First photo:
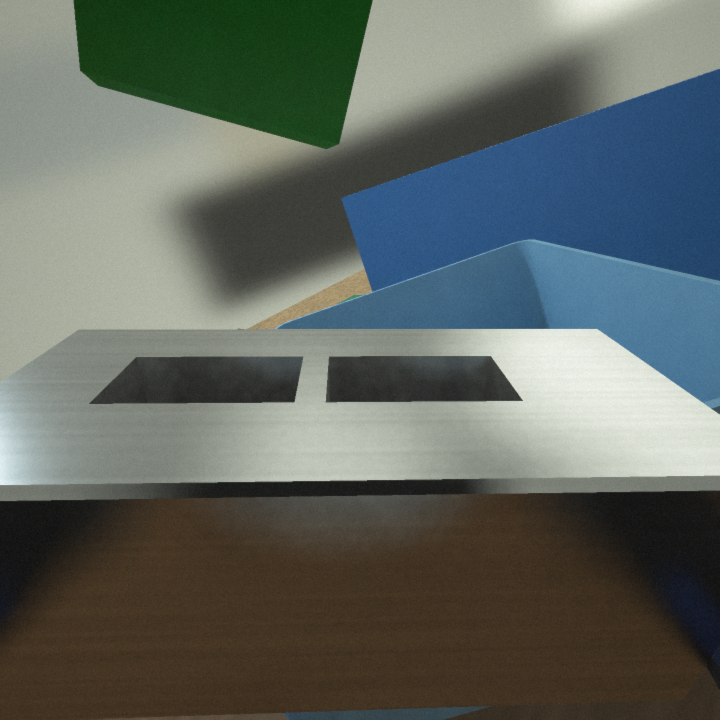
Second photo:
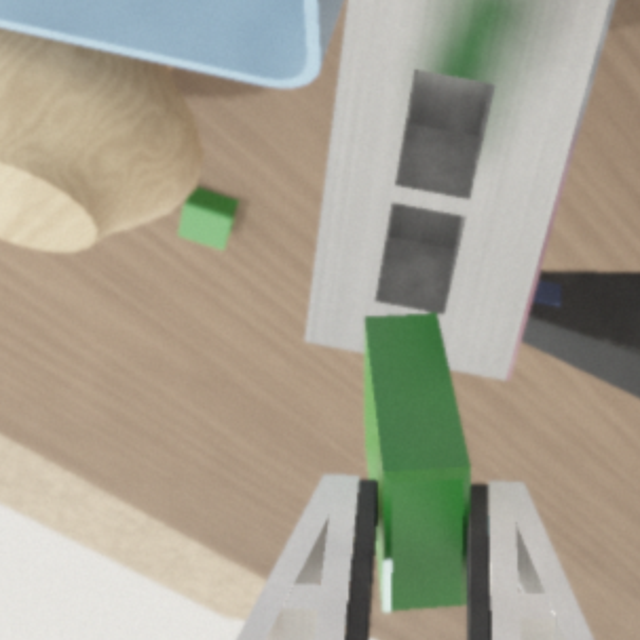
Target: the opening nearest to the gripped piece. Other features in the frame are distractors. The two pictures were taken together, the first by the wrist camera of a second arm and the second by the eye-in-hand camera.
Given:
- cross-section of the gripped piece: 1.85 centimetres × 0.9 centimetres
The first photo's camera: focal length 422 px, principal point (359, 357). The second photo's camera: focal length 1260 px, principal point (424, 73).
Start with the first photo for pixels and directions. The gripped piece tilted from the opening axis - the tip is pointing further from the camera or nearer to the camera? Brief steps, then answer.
If it were straight, the gripped piece would be seen about 94° from end-on
It's seen about 79° from end-on
Its back end leans 94 - 79 = 15° nearer to the camera, so its tip points further from the camera
Final answer: further
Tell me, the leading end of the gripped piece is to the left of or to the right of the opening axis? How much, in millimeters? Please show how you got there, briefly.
Tip at (225, 111), opening at (207, 377)
Gap along the axis ≈ 25.6 mm
Pushed straight in, it lands at (254, 377)
Its miss has a component of 46.2 px to the right
Scale that way ≈ 9.43 px/mm
Offset = 46.2 / 9.43 = 4.9 mm
Final answer: right, 4.9 mm
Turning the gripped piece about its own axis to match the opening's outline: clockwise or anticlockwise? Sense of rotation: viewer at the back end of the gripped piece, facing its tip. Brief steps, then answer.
Across its tip, its midline runs from (114, 79) to (323, 139)
Matched to the opening, that would run from (119, 78) to (323, 141)
So it's rolled about 8° anticlockwise
Final answer: clockwise
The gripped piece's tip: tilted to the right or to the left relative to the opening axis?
left
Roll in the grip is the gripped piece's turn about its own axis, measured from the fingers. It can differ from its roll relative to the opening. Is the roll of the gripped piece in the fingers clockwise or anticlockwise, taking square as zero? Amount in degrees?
anticlockwise, 1 degree
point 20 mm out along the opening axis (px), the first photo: (175, 182)
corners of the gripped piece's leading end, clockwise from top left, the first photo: (97, 85), (127, 74), (321, 130), (326, 149)
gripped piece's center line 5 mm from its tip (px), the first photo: (231, 39)
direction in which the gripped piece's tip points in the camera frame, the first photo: [-0.28, 0.77, 0.58]
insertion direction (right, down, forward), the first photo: [-0.01, 0.90, 0.44]
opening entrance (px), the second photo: (419, 260)
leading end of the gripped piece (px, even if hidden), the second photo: (399, 373)
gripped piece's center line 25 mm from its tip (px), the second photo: (421, 513)
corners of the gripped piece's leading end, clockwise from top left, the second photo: (370, 317), (430, 314), (428, 427), (370, 430)
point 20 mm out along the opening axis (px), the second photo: (399, 366)
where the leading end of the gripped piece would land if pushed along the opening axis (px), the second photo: (424, 234)
